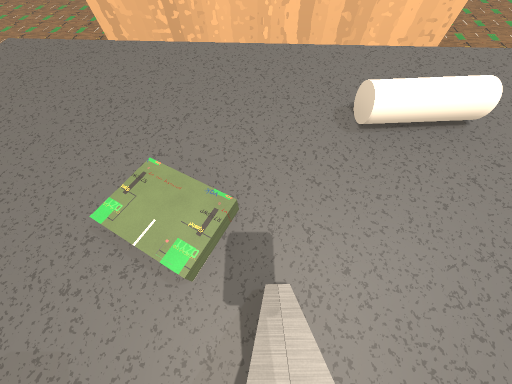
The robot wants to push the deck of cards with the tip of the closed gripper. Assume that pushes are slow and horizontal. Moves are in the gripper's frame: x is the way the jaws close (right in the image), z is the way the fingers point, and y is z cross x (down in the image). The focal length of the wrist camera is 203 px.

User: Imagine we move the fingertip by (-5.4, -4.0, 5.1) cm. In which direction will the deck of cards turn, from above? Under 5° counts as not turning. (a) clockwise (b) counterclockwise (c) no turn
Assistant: b

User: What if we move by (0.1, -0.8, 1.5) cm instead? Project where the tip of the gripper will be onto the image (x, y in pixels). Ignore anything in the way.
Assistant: (277, 263)
